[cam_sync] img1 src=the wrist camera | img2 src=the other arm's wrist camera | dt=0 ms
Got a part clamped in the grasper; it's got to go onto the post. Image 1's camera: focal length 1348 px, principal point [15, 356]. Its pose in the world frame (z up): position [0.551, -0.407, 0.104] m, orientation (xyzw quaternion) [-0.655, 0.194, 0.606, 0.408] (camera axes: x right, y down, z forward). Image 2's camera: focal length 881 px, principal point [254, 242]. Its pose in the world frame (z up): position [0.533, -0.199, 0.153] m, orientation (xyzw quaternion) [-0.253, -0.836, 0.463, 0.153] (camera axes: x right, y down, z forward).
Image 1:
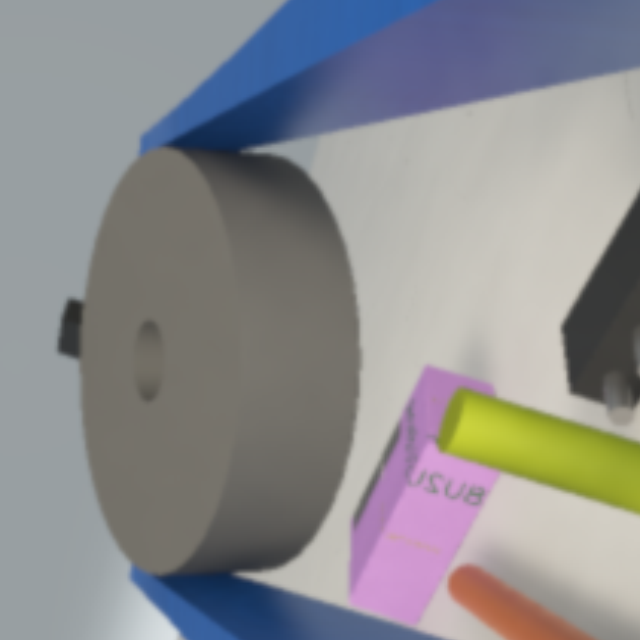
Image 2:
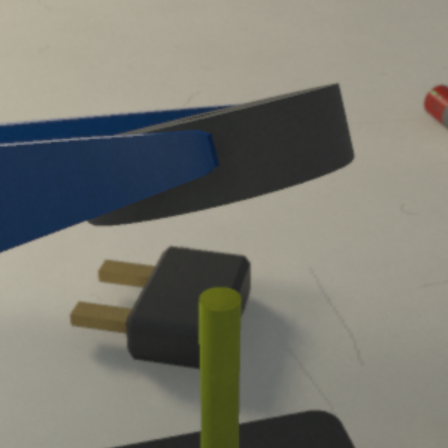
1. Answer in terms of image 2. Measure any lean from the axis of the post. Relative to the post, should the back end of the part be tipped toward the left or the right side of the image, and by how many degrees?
Toward the right side, 13.9 degrees
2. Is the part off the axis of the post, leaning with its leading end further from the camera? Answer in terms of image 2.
No
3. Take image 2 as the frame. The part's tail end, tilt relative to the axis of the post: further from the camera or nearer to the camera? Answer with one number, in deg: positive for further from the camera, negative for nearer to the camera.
22.1
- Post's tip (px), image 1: [450, 419]
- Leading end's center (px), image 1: [254, 362]
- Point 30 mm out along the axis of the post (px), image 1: [159, 328]
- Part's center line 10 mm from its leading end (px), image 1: [161, 361]
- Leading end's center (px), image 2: [221, 189]
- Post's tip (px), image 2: [220, 299]
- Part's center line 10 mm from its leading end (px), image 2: [205, 124]
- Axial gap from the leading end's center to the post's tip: 20 mm
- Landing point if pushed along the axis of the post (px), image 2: [221, 297]
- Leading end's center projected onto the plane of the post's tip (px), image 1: [449, 423]
